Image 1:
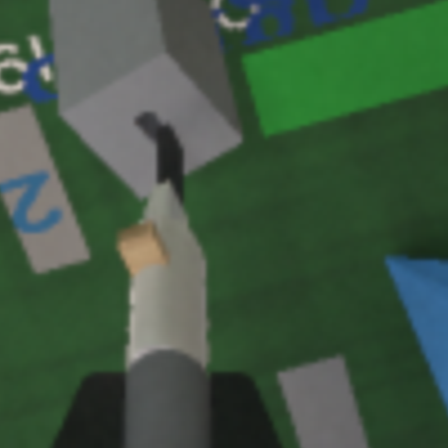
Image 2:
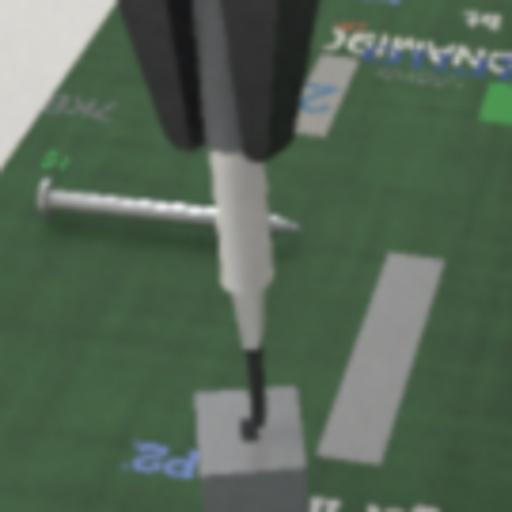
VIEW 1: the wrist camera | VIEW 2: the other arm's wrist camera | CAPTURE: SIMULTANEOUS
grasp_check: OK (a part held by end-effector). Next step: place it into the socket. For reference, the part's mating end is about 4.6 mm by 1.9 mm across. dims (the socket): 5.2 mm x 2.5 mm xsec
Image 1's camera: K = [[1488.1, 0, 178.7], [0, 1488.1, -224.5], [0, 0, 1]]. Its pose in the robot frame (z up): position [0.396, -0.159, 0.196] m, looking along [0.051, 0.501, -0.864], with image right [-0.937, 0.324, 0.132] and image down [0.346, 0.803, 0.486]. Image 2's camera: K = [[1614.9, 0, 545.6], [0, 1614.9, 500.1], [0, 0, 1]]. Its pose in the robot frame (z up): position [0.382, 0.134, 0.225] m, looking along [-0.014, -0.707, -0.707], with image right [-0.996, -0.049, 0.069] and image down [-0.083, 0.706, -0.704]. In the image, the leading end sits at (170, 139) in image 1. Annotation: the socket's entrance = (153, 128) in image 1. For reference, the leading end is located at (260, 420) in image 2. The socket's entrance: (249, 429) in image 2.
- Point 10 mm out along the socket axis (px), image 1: (163, 189)
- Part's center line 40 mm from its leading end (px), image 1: (168, 376)
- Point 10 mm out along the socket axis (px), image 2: (245, 377)
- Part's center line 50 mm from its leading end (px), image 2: (231, 77)
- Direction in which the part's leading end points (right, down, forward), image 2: [-0.02, 0.85, 0.53]
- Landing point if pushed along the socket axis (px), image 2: (260, 432)
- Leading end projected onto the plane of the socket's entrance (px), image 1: (168, 125)
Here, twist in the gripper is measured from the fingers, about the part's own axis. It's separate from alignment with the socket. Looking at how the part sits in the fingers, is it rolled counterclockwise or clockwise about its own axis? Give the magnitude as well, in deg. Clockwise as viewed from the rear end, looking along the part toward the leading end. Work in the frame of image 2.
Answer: Can't tell exactly from this view: somewhere between 8° counterclockwise and 42° counterclockwise. I'd look again from closer, or from another side.
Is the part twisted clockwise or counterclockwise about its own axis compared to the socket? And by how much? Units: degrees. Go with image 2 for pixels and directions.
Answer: Unclear from this view: somewhere between 20° clockwise and 14° counterclockwise. A closer look or another angle would help.
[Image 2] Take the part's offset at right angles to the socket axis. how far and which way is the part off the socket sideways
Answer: 1.6 mm right
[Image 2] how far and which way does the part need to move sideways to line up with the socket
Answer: 1.6 mm left
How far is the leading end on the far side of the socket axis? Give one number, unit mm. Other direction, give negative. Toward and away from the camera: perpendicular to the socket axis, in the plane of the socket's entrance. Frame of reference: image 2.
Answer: -0.8
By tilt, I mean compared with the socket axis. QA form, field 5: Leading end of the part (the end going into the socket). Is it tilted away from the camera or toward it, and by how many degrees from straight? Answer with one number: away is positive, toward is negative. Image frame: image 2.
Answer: -14°
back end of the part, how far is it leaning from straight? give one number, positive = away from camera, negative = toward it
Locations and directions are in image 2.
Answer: +14°
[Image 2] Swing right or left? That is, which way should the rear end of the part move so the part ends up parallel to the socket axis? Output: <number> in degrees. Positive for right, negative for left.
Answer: 0
